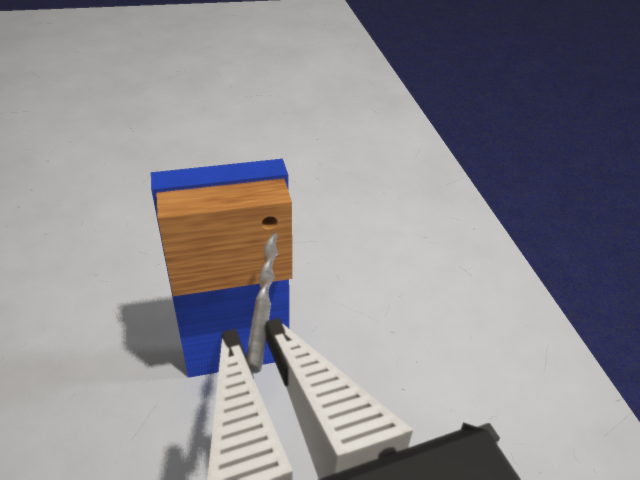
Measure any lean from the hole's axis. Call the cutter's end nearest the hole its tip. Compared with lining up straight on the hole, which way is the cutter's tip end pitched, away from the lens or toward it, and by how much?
Away from the lens, 3°

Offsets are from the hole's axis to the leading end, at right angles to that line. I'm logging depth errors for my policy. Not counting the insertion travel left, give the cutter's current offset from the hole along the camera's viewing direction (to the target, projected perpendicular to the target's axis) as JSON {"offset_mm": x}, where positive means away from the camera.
{"offset_mm": -1.4}

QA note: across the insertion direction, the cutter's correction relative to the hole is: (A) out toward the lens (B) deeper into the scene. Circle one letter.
B

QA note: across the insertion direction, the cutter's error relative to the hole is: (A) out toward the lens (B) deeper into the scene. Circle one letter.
A

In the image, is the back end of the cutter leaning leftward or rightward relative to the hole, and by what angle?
Leftward, 15°
